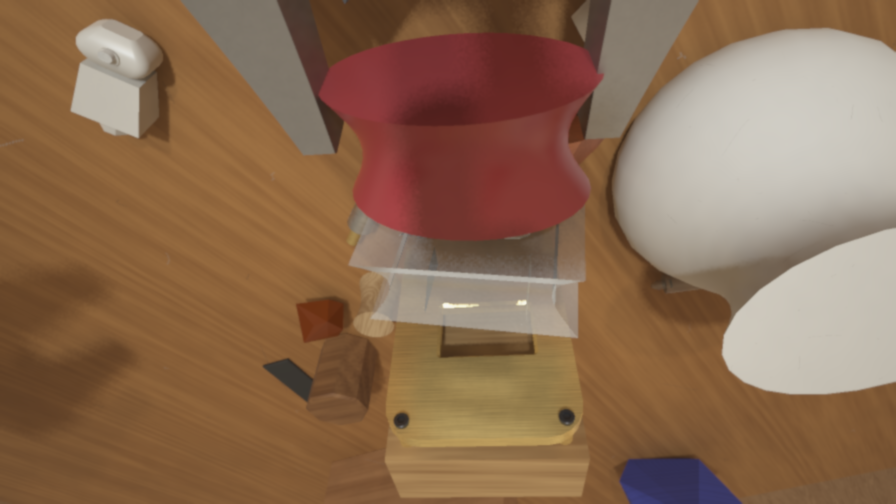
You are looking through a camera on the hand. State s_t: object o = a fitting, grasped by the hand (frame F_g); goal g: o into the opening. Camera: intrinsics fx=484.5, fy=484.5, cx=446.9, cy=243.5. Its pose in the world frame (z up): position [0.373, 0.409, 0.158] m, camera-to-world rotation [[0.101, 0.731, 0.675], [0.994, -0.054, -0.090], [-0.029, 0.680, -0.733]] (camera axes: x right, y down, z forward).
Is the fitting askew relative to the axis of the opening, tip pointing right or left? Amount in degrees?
right, 1.2°
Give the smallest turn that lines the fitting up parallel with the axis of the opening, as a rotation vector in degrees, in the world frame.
[0, -3, -1]
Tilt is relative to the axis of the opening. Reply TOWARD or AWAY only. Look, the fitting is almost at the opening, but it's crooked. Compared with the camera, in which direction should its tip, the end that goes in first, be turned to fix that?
TOWARD
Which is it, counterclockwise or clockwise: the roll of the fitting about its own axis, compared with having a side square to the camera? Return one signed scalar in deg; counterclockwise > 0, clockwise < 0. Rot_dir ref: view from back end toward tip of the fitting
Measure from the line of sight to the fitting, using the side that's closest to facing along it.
-13.4
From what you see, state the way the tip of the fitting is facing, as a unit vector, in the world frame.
[1.00, 0.02, -0.06]
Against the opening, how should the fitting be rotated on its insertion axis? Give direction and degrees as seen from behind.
Anticlockwise 9.4°
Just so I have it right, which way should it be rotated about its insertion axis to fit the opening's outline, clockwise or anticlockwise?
Anticlockwise
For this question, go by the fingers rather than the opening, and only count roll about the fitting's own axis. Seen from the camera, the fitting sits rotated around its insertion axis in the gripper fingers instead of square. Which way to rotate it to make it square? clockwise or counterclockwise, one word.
counterclockwise
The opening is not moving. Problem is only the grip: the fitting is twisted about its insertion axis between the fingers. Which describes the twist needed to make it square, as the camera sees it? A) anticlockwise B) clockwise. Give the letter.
A
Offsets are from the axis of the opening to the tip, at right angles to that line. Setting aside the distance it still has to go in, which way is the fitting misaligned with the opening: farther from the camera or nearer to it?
Nearer
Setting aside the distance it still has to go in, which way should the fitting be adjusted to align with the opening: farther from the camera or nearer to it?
Farther
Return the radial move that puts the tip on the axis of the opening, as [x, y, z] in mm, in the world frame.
[0.0, 1.0, -2.6]
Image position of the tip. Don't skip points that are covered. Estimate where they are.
(480, 303)
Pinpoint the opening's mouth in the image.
(485, 327)
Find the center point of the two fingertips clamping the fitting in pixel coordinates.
(458, 131)
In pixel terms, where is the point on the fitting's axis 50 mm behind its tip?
(465, 178)
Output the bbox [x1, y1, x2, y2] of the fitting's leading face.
[439, 281, 520, 327]
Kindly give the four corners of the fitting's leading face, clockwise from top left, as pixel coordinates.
(448, 281), (520, 286), (516, 327), (439, 320)
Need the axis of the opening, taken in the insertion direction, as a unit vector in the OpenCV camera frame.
[0.10, 0.73, 0.67]
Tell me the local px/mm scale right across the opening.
3.0
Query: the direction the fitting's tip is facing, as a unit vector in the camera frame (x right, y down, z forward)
[0.12, 0.69, 0.72]
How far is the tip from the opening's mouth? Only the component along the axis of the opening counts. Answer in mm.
16.0 mm
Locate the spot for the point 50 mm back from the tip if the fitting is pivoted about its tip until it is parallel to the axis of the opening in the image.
(469, 170)
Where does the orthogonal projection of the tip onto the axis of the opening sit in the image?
(483, 296)
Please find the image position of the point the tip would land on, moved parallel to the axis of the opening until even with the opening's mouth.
(483, 334)
